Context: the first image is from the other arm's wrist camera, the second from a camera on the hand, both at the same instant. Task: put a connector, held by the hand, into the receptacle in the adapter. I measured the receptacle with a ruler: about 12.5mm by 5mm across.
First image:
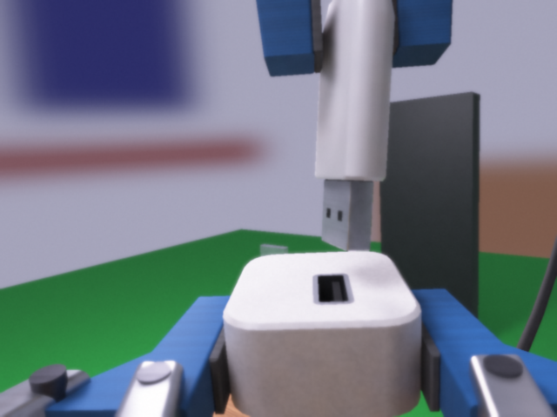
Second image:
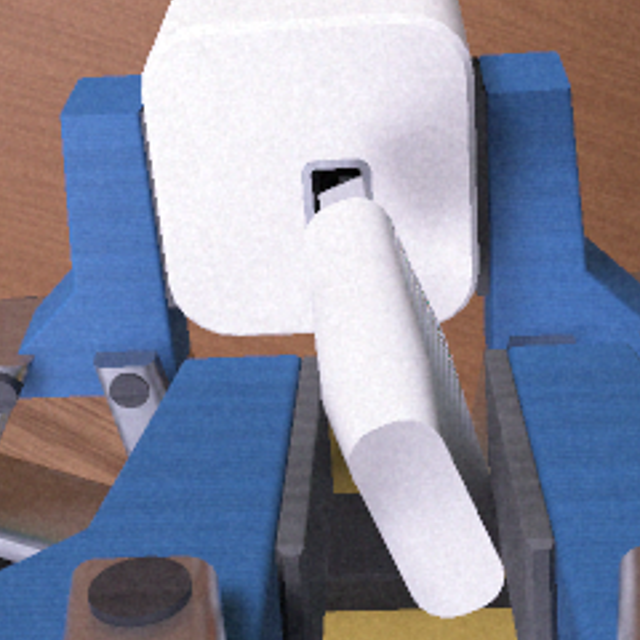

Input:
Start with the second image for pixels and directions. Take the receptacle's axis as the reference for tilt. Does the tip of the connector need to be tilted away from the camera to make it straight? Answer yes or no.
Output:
no
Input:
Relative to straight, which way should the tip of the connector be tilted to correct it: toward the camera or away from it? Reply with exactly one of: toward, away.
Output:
toward
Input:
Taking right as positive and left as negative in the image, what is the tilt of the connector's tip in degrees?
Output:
-5°
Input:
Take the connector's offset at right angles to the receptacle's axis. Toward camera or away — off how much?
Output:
2.5 mm toward the camera.
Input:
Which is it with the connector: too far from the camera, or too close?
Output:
Too close to the camera, 2.5 mm.
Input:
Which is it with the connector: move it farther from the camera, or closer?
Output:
Move it farther from the camera, 2.5 mm.
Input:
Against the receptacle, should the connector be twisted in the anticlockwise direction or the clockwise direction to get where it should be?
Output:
clockwise
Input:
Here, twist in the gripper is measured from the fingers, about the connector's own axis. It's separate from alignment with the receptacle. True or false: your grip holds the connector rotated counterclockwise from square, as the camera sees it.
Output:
True
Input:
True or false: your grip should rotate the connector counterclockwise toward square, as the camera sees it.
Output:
False
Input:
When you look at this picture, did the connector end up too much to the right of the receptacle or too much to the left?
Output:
right
